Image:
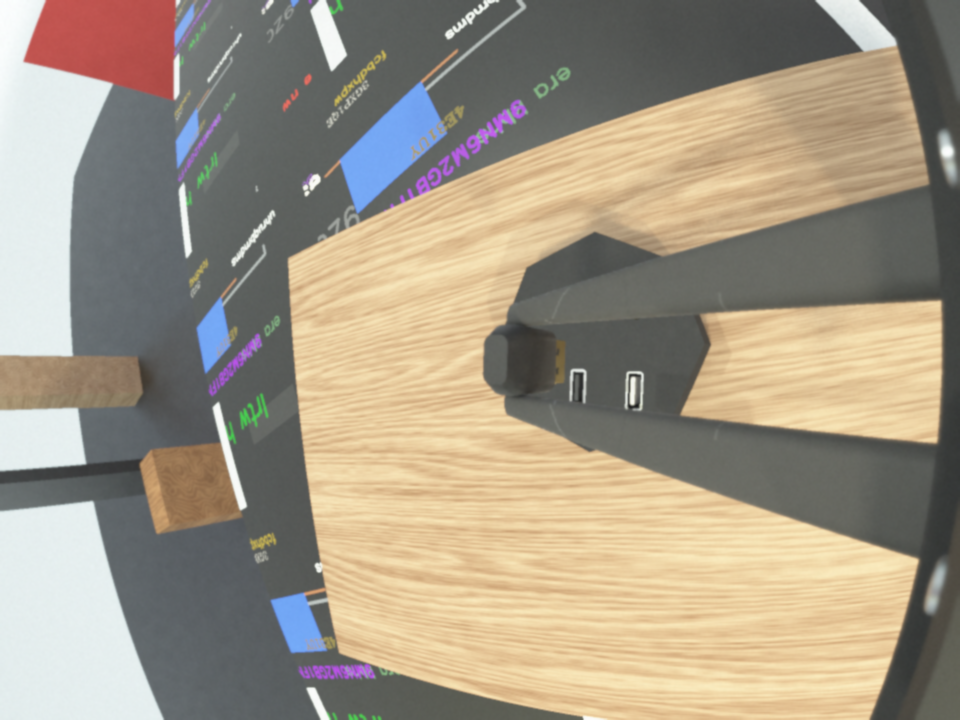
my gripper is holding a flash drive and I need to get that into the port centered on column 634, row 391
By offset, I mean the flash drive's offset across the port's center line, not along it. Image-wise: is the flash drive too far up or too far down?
Too far up

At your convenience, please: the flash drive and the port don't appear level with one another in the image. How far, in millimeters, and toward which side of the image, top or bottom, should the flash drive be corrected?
Toward the bottom, 11.3 mm

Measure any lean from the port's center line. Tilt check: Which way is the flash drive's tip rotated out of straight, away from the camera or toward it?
The tip is rotated 4° away from the camera.

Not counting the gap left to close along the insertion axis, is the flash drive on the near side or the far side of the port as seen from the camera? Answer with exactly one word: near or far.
far

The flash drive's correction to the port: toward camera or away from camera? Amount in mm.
Toward camera, 9.0 mm.

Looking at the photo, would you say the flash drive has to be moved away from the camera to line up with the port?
No
